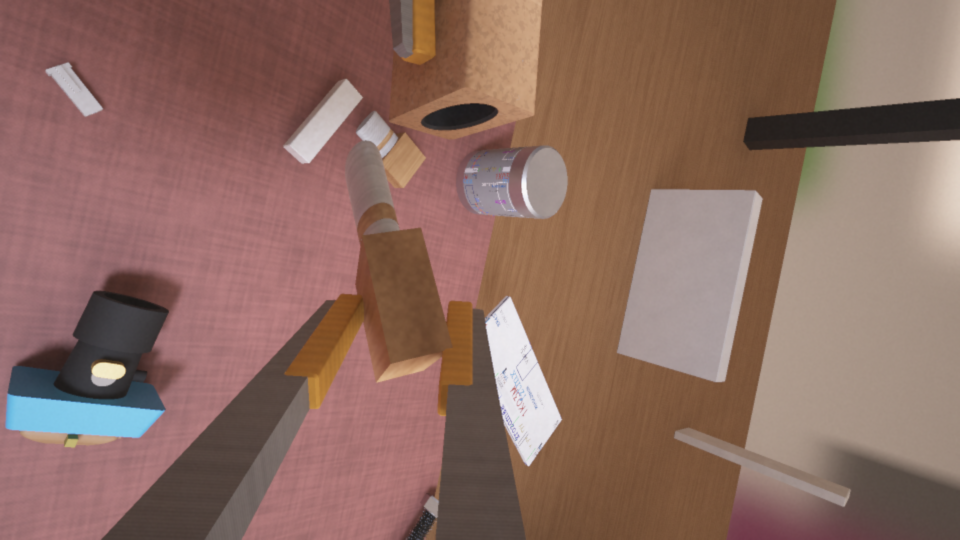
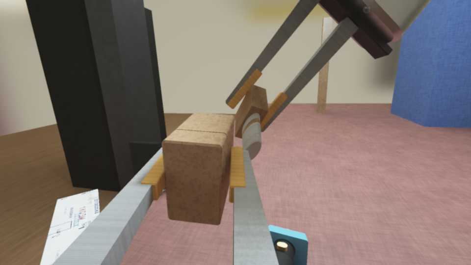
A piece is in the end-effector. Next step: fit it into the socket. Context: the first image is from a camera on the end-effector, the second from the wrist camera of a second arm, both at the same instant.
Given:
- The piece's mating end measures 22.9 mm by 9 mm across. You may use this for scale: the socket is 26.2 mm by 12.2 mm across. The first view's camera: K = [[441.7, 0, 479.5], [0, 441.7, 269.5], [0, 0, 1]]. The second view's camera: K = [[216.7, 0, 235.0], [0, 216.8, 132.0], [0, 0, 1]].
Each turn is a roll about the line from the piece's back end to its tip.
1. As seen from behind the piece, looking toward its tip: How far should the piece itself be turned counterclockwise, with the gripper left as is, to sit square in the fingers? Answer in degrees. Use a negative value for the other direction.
14
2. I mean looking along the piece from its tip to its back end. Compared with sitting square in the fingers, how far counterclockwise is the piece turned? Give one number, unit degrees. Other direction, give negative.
14
